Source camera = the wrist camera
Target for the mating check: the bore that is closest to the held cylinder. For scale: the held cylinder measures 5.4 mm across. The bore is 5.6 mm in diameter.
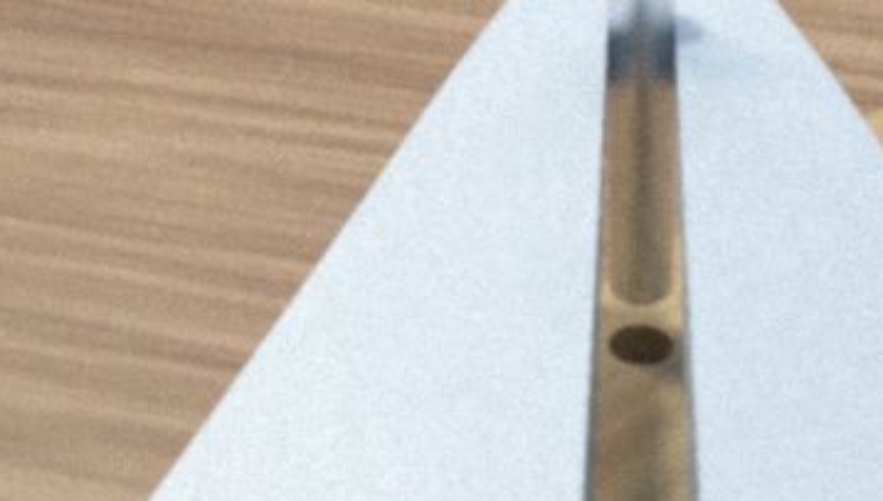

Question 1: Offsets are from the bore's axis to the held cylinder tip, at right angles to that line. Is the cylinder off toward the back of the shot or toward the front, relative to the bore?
Toward the back
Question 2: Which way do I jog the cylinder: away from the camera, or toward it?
toward
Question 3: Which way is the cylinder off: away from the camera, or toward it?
away
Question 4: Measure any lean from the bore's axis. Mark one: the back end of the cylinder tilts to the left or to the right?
left
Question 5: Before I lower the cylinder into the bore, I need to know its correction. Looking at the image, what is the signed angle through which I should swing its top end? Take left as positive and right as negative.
-2°
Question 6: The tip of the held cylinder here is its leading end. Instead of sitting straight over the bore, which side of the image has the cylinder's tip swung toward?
Right
